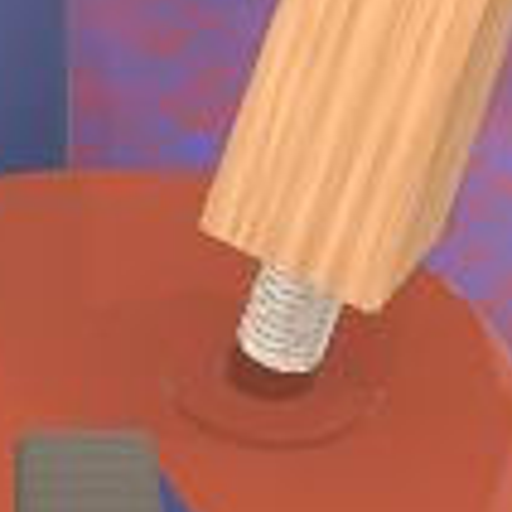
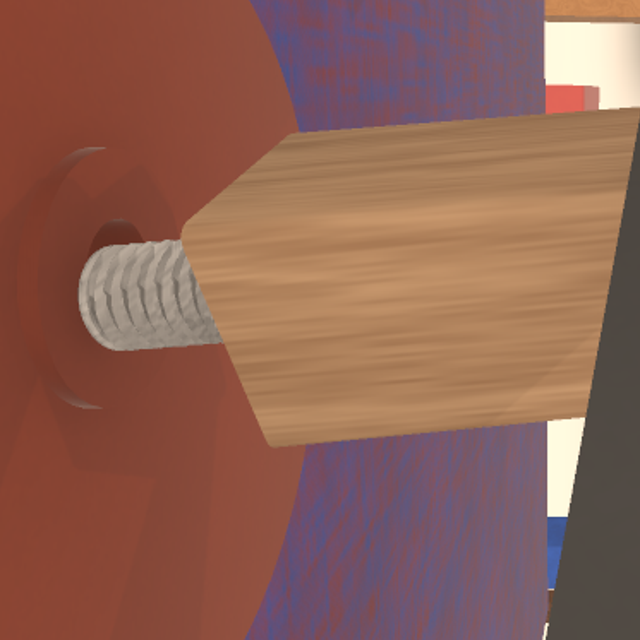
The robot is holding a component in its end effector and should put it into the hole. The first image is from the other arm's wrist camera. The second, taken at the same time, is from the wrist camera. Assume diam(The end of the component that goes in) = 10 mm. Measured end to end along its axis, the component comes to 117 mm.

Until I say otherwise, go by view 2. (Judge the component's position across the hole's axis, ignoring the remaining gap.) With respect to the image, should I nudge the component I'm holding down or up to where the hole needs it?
up
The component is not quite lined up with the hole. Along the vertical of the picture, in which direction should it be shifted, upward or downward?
Upward
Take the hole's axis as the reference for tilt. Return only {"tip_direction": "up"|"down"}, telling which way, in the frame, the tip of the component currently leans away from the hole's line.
{"tip_direction": "down"}
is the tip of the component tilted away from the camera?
yes
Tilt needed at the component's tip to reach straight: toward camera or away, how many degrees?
Toward, 10°
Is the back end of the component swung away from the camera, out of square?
No
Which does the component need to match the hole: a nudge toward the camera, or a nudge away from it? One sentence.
It needs a nudge away from the camera.
